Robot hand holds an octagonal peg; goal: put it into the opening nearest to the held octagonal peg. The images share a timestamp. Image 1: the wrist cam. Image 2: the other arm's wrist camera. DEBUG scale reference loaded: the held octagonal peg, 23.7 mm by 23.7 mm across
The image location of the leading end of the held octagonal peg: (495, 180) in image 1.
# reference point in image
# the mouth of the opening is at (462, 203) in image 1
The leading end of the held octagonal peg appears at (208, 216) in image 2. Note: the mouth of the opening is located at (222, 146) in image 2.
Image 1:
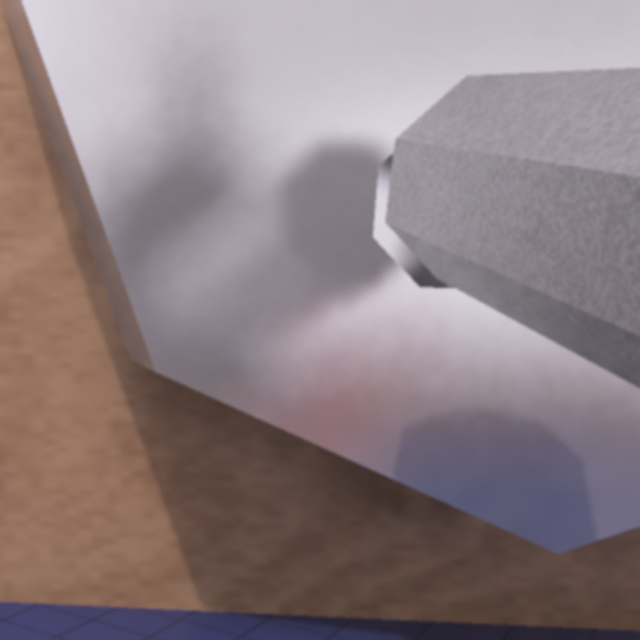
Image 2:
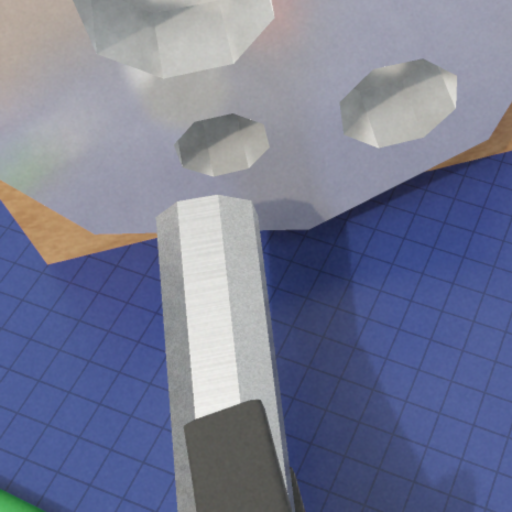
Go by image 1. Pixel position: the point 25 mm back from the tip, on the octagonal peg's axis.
(605, 203)
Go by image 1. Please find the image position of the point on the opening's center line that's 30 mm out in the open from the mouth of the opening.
(600, 177)
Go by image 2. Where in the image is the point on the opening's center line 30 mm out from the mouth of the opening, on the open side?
(241, 235)
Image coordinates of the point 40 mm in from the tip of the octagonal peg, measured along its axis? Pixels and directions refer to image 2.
(223, 369)
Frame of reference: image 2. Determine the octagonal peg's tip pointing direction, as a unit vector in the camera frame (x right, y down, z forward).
[-0.20, -0.90, 0.39]
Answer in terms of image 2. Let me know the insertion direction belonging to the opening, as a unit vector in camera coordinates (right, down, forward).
[-0.30, -0.78, 0.56]
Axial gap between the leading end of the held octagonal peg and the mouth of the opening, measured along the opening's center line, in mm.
22.1 mm
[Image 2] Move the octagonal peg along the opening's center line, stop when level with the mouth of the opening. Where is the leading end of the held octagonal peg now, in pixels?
(196, 151)
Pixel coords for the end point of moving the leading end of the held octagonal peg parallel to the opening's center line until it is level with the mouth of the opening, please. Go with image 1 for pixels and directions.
(412, 198)
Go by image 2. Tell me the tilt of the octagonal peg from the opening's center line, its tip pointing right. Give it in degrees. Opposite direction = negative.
4
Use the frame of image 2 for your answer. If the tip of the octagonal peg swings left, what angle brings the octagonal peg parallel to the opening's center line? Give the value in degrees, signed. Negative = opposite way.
4
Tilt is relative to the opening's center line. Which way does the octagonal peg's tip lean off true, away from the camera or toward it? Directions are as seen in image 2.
Toward
